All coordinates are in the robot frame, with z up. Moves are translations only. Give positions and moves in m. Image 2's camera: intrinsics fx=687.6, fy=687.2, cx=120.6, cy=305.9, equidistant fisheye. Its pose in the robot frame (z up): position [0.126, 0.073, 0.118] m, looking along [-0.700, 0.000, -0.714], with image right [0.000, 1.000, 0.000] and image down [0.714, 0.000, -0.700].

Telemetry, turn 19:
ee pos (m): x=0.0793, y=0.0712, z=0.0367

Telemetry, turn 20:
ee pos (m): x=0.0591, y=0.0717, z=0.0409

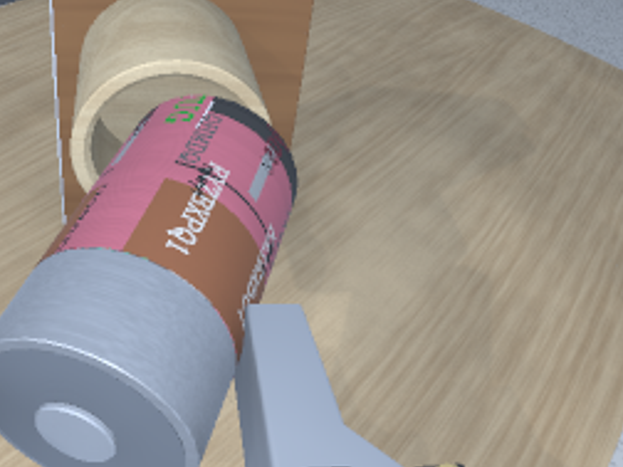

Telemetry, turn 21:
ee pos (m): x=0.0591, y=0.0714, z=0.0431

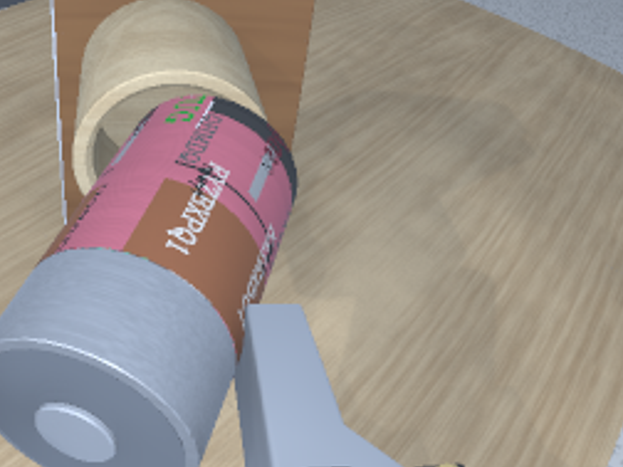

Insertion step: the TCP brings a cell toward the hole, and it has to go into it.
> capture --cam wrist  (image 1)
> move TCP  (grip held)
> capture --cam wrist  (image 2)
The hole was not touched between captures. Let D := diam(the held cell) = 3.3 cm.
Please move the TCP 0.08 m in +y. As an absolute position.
x=0.0591, y=0.1514, z=0.0431
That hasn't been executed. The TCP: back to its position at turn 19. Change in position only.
x=0.0202, y=-0.0002, z=-0.0064
